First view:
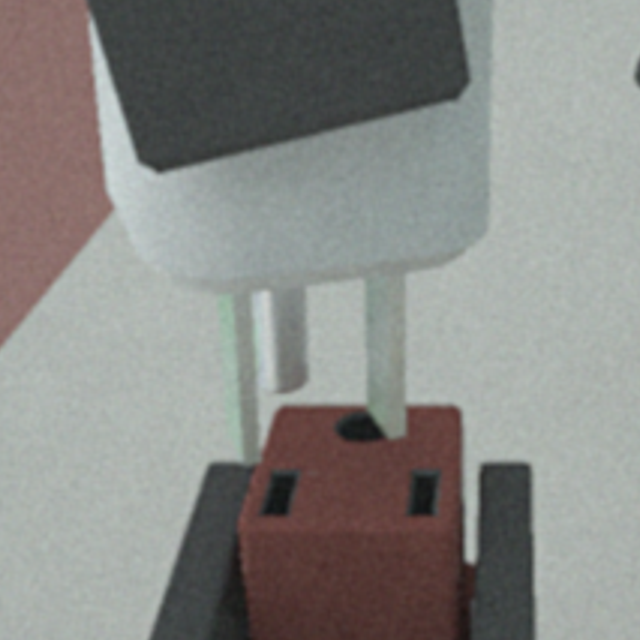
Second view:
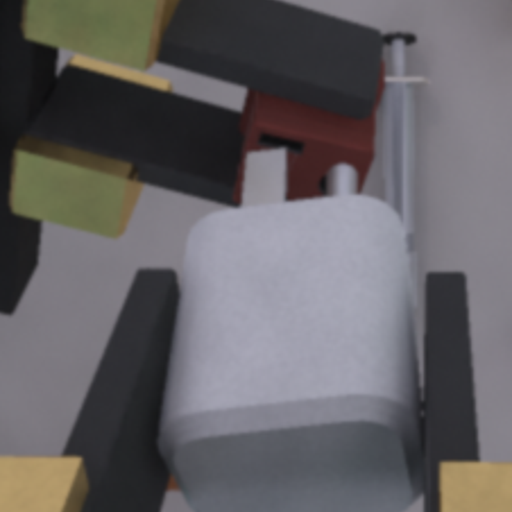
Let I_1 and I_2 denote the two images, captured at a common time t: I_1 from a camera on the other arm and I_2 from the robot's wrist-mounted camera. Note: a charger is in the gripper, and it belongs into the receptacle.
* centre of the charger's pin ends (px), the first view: (300, 411)
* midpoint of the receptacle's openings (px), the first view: (358, 460)
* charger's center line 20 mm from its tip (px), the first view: (291, 199)
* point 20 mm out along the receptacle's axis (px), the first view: (345, 261)
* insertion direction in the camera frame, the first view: [0.00, 0.89, 0.46]
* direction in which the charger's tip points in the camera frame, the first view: [-0.03, 0.92, 0.40]
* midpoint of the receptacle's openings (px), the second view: (302, 178)
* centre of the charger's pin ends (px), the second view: (306, 177)
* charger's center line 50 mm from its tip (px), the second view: (298, 449)
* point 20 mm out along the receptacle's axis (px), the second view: (292, 262)
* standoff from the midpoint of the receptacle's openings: 5 mm
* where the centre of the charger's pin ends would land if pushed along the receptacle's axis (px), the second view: (308, 157)
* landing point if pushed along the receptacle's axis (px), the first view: (305, 460)
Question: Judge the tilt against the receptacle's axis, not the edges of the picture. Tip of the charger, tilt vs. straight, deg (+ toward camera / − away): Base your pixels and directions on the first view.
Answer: 3°
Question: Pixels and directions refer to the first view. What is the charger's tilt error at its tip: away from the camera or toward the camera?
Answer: The tip is off by 3° toward the camera.
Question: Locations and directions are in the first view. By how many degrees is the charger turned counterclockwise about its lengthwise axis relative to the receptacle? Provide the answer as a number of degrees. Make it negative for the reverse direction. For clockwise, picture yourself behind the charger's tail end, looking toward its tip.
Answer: 24
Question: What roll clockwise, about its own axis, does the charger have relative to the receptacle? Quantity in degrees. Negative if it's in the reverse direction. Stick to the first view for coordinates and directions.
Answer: -24
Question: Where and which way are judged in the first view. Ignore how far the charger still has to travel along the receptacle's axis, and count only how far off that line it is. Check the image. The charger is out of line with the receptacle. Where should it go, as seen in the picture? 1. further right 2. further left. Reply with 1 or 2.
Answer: 1
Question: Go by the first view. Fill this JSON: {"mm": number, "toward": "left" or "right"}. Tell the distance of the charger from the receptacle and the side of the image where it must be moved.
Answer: {"mm": 5, "toward": "right"}
